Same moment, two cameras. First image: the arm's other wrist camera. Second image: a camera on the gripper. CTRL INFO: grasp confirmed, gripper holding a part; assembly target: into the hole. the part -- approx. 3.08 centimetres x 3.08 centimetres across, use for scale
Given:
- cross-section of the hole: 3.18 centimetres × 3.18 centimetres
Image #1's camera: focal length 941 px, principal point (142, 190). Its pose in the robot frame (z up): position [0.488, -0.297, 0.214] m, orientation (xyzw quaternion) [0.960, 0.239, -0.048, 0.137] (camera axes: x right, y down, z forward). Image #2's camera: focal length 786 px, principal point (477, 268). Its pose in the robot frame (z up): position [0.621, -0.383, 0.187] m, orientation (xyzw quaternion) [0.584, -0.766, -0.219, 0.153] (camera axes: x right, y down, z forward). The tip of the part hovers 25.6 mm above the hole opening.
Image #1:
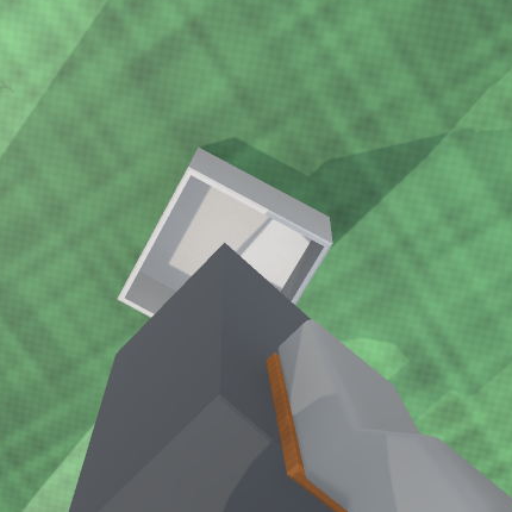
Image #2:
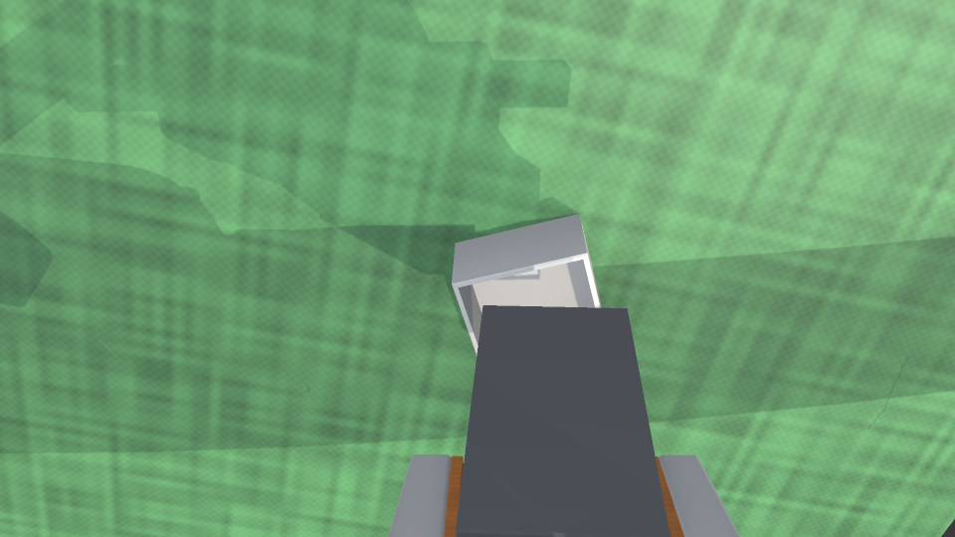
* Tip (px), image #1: (229, 351)
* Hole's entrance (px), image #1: (221, 272)
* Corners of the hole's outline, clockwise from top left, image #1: (190, 175), (324, 246), (251, 366), (124, 298)
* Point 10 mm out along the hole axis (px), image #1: (218, 288)
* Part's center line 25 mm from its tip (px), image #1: (228, 411)
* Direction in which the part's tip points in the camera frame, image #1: [0.09, -0.24, 0.97]
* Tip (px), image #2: (552, 364)
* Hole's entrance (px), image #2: (534, 324)
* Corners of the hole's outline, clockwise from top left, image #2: (457, 287), (583, 259), (607, 360), (491, 384)
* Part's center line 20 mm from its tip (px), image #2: (554, 422)
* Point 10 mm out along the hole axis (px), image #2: (536, 348)
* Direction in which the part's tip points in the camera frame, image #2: [0.07, -0.48, 0.88]
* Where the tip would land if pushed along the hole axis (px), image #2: (546, 301)
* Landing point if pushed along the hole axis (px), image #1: (237, 303)
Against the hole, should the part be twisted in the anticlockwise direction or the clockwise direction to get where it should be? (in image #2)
anticlockwise
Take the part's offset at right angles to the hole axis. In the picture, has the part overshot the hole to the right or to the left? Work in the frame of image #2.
It has overshot to the right.
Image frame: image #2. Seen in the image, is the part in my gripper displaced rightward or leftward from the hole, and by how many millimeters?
Rightward, 3.4 mm
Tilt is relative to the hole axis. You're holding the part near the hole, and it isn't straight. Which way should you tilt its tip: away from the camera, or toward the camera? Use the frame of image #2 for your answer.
toward
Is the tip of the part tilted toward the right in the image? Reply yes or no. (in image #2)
yes
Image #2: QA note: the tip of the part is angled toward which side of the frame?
Right
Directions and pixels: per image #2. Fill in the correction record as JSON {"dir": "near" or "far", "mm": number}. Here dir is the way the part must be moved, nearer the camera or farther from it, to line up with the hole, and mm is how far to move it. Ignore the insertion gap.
{"dir": "far", "mm": 6.8}
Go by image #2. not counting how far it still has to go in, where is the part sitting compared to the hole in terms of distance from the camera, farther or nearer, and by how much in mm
nearer, 6.8 mm
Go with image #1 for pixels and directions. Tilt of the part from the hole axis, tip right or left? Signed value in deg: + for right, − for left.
-4
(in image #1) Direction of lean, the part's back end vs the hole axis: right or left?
Right
